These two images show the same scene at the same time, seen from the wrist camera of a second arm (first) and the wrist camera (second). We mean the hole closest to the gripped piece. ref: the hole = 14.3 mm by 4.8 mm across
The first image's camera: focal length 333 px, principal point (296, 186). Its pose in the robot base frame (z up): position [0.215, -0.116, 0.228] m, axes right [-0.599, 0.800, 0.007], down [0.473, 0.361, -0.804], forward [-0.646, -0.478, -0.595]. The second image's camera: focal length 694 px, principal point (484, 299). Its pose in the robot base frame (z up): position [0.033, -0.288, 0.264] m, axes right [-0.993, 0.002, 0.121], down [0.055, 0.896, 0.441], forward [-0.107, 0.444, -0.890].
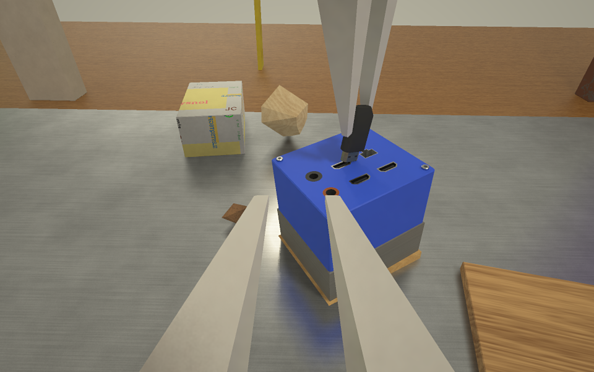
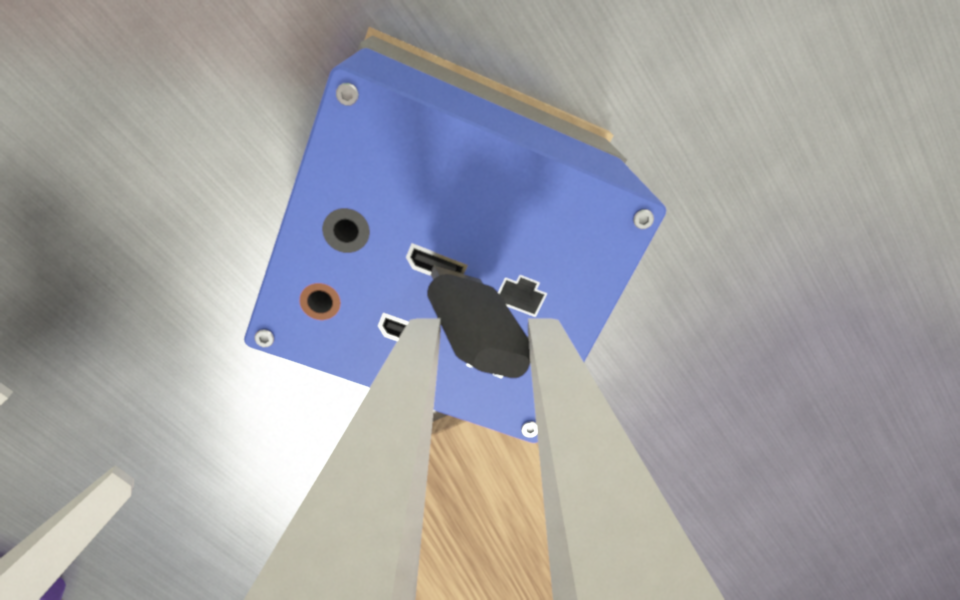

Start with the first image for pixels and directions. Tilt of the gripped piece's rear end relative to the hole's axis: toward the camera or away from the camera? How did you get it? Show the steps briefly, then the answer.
If it were straight, the gripped piece would be seen about 55° from end-on
It's seen about 66° from end-on
Its rear end leans 66 - 55 = 11° away from the camera, so its tip points toward the camera
So: Away

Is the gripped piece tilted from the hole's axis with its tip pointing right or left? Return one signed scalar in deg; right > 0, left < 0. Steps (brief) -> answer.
Tip at (349, 160)
30 mm back along its center line: (359, 122)
If it were straight, that would be at (350, 124)
The difference has a component of 8.4 px right
At about 1.45 px/mm, that's 8.4 / 1.45 = 5.8 mm
Its rear end leans asin(5.8 / 30) = 11° that way, so its tip points left
So: -11

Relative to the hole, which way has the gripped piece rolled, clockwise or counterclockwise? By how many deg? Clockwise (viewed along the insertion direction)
Clockwise, 1 degree
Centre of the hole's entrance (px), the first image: (342, 164)
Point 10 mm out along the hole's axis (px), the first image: (342, 153)
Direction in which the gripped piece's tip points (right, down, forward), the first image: [-0.15, 0.86, 0.50]
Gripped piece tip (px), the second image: (454, 279)
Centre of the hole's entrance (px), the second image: (435, 264)
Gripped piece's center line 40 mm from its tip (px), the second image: (500, 359)
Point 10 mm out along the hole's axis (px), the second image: (434, 279)
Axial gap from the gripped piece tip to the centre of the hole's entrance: 2.0 mm
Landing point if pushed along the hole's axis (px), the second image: (454, 276)
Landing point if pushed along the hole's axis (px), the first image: (349, 162)

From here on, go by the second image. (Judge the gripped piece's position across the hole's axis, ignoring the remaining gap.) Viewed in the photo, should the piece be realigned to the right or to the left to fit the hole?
Left

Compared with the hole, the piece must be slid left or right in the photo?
Left

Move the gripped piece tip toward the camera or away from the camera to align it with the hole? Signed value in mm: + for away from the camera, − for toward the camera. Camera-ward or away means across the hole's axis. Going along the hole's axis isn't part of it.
-3.1

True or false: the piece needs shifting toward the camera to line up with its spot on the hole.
True
